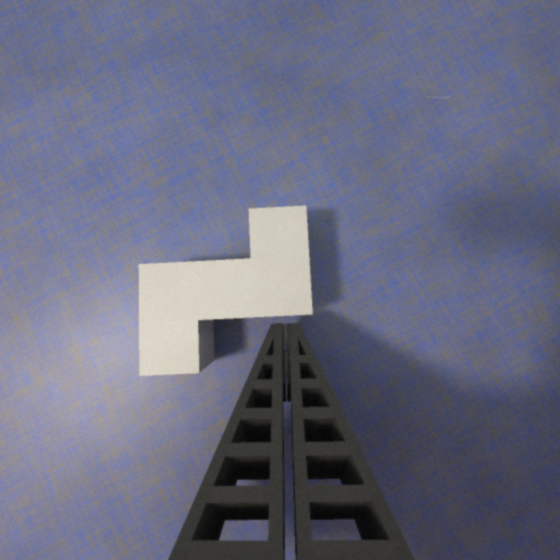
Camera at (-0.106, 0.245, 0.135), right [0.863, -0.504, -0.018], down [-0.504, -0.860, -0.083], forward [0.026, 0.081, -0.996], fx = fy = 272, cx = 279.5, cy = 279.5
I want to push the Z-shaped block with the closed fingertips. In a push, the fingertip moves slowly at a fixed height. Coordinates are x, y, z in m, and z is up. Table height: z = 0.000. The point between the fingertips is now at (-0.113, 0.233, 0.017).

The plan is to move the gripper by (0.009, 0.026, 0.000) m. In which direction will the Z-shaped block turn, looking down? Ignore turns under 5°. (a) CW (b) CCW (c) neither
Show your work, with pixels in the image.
The push goes from (285, 333) to (272, 272).
In the image, it goes mostly up.
The center of mass is at (230, 290).
The push's line passes right of the center of mass.
Pushing up, right of the center of mass, turns it counterclockwise.
Answer: b
